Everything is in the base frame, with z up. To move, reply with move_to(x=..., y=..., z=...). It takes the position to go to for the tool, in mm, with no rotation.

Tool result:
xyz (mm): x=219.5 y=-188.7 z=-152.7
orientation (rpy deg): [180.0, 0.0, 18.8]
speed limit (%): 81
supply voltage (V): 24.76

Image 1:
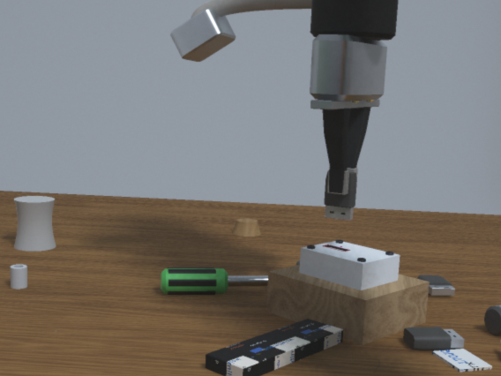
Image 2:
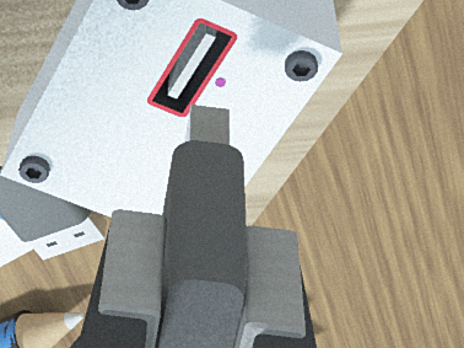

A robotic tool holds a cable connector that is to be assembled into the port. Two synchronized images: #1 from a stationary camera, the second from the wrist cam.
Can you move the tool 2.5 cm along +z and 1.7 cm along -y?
move_to(x=219.5, y=-205.7, z=-127.7)
